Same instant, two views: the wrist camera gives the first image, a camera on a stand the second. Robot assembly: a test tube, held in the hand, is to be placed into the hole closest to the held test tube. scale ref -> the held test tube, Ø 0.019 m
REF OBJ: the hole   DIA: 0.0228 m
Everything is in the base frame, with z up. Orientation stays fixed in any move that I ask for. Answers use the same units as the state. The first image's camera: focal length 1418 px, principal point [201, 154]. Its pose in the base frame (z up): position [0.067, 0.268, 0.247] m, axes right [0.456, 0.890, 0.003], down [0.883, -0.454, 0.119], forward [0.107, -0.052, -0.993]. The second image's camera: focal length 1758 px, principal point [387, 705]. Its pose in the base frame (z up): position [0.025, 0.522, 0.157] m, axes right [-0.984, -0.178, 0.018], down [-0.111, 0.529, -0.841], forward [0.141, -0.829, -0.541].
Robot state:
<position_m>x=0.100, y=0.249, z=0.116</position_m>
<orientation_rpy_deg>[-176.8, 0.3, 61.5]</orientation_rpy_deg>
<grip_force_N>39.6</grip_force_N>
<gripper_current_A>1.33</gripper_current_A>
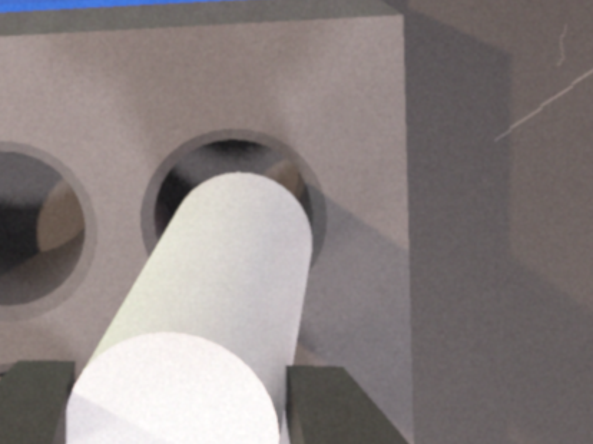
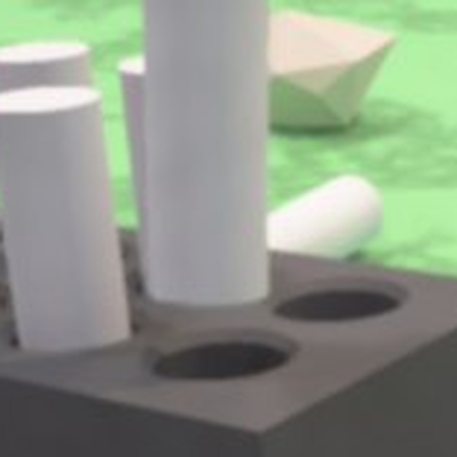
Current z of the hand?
0.116 m
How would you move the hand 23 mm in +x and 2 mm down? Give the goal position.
x=0.123, y=0.249, z=0.114
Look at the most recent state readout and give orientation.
[-176.8, 0.3, 61.5]
